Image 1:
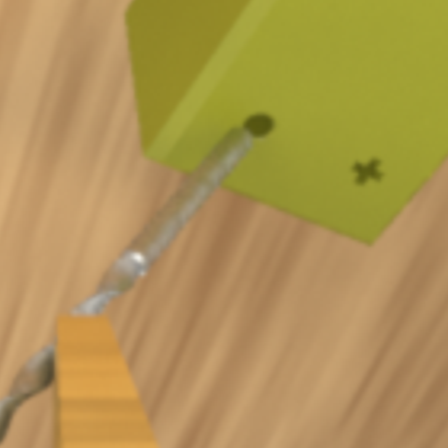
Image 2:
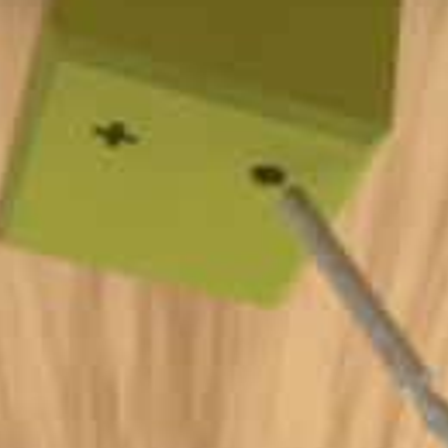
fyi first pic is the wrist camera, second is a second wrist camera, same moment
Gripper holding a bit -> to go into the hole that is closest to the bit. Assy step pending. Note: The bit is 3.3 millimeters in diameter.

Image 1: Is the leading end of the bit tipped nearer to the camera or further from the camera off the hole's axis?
further

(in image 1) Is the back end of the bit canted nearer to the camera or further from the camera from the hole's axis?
nearer

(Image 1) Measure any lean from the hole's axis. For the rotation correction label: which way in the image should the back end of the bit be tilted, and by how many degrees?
Right, 31.6°

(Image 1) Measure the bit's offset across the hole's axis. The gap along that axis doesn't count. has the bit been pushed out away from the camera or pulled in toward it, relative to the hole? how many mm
pulled in toward the camera, 0.8 mm

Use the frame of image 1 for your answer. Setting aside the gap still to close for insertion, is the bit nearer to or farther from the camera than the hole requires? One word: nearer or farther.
nearer

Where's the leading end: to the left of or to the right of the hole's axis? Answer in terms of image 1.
left
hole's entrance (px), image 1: [258, 127]
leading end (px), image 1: [241, 137]
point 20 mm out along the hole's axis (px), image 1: [286, 240]
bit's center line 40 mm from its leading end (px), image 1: [62, 344]
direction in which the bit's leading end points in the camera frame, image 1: [0.54, -0.52, 0.66]
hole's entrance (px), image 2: [267, 176]
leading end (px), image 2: [288, 194]
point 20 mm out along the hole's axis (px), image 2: [245, 347]
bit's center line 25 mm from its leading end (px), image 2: [413, 377]
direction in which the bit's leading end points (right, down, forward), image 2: [-0.54, -0.72, 0.43]
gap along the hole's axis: 2.1 mm
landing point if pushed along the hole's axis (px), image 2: [290, 177]
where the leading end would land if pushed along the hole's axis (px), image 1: [239, 126]

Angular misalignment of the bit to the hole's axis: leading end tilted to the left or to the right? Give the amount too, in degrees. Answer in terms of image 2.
left, 32.3°

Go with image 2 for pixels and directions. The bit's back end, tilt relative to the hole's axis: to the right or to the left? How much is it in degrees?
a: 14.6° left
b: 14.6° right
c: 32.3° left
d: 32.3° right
d
